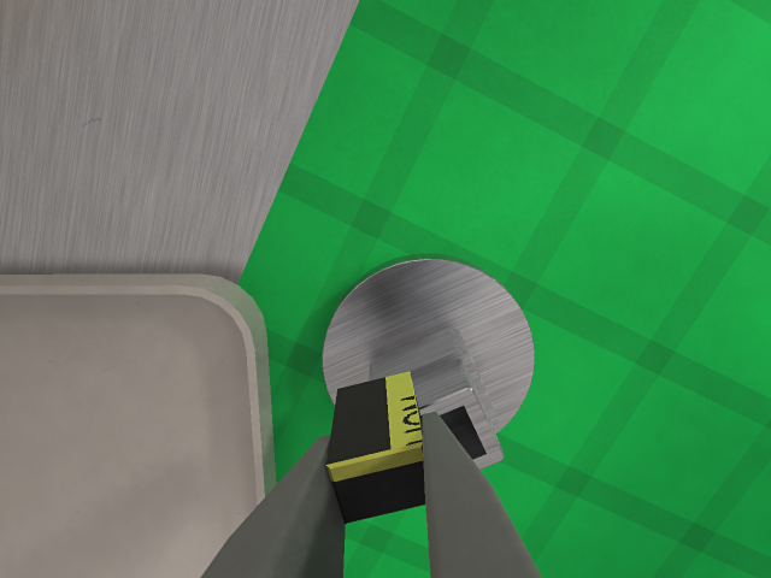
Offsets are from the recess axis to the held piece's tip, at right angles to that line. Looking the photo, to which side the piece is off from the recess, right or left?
Left
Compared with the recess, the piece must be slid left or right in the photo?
Right
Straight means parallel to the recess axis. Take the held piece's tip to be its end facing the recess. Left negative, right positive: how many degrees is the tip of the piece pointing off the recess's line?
-2°
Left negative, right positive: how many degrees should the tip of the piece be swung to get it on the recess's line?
2°
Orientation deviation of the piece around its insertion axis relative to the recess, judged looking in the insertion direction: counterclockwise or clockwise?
clockwise
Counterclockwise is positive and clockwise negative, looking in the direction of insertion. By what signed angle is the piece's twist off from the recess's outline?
-11°
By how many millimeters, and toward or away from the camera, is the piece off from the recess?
12.5 mm toward the camera.
